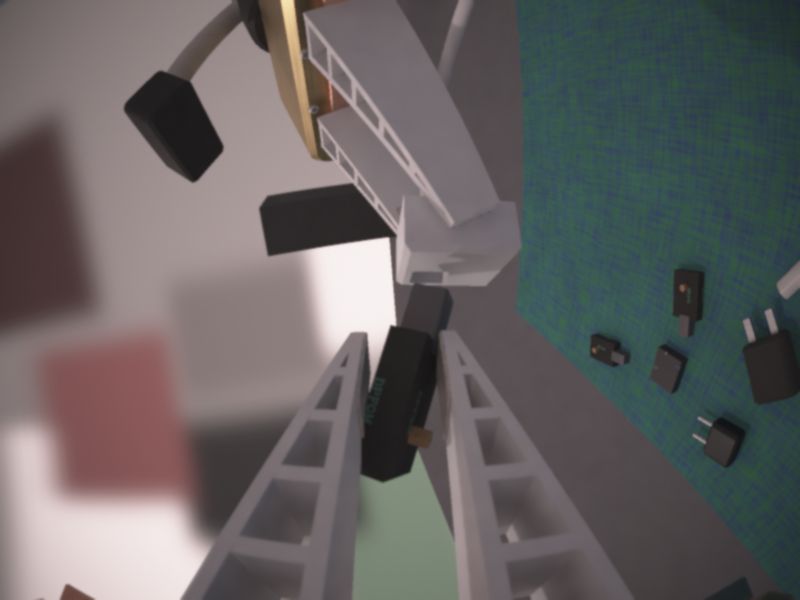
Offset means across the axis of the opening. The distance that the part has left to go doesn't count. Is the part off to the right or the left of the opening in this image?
The right

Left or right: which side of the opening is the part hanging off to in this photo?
right

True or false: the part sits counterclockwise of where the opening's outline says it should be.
True.

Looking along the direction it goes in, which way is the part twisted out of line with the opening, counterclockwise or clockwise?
It's twisted 22° counterclockwise out of line.

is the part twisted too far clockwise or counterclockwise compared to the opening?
counterclockwise

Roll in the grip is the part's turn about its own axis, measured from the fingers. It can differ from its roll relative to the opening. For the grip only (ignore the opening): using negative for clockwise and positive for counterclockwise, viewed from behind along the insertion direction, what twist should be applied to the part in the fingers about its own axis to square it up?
-17°

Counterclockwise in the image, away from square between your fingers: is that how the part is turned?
Yes

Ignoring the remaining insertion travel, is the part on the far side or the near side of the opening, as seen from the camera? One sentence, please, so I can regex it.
It is on the near side.

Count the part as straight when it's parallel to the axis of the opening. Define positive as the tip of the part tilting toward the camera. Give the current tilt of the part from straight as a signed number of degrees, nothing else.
-2

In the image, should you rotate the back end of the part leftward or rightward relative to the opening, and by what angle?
Rightward, 17°

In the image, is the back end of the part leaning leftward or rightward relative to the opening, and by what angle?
Leftward, 17°
